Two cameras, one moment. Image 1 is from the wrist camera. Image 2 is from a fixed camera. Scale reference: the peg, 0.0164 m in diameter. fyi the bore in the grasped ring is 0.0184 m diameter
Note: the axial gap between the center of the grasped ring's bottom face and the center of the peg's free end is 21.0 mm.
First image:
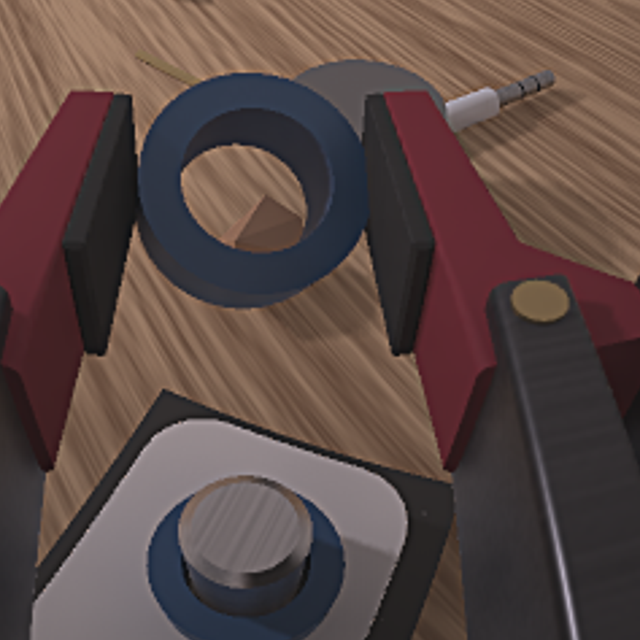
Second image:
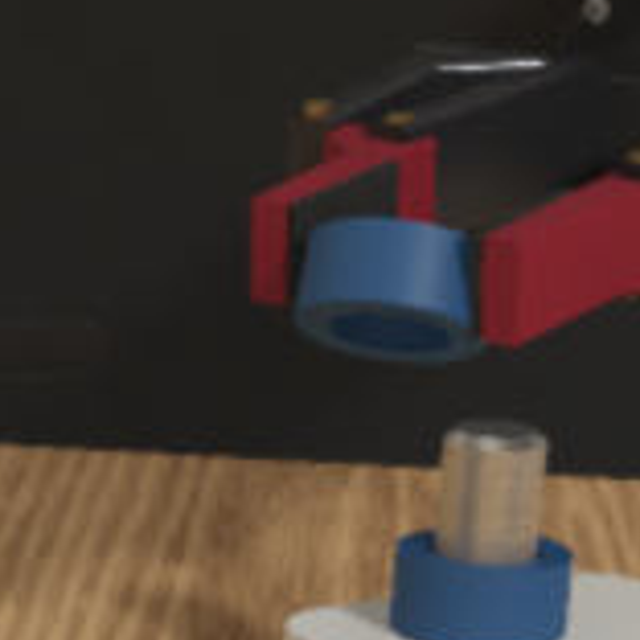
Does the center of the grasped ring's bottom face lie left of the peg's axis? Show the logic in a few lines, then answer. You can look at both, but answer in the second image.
Leading end at (390, 333), peg at (496, 428)
Gap along the axis ≈ 21.0 mm
Pushed straight on, it lands at (377, 471)
Its miss has a component of 114.7 px left
Scale that way ≈ 6.55 px/mm
Offset = 114.7 / 6.55 = 17.5 mm
So: yes

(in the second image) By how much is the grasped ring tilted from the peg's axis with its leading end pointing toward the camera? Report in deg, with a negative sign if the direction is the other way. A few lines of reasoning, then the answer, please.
If it were straight, the grasped ring would be seen about 79° from end-on
It's seen about 108° from end-on
Its back end leans 108 - 79 = 29° away from the camera, so its leading end points toward the camera
So: 29

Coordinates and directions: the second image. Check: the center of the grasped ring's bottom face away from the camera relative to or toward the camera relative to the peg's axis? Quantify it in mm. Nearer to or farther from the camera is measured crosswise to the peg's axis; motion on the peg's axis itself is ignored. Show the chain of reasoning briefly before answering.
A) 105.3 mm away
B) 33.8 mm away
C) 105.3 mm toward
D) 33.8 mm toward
The second image: leading end at (390, 333), peg at (496, 428)
The first image: leading end at (240, 207), peg at (245, 526)
Let g be the gap along the axis, d the offset away from the second image's camera, and s the offset to the right in the second image
s ≈ -17.5 mm
In the second image it looks 13.0 mm out along the axis: 0.98 g + 0.22 d = 13.0
In the first image it looks 42.5 mm out along the axis: 0.29 g - 0.85 d - 0.44 s = 42.5
Solving: g = 20.9 mm, d = -33.8 mm
So: D

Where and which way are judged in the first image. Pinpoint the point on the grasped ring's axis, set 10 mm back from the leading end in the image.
(253, 185)

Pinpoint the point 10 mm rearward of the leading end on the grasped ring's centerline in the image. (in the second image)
(400, 270)

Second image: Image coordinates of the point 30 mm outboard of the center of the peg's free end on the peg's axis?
(514, 244)

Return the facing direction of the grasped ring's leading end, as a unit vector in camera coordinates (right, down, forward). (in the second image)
[-0.07, 0.90, -0.43]

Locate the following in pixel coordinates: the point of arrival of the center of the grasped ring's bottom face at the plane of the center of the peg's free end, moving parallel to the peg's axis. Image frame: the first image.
(241, 297)

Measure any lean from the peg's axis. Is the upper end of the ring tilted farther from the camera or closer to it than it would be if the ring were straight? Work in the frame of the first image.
closer

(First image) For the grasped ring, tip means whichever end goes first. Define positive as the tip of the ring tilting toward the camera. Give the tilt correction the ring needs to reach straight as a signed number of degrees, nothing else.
28
